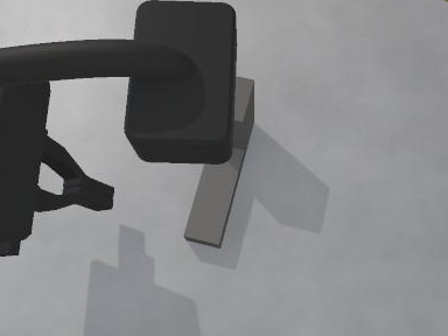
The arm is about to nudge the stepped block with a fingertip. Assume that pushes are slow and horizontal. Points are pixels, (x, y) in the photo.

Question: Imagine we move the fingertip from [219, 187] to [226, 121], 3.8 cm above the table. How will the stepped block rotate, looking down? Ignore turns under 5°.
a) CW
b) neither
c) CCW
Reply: b
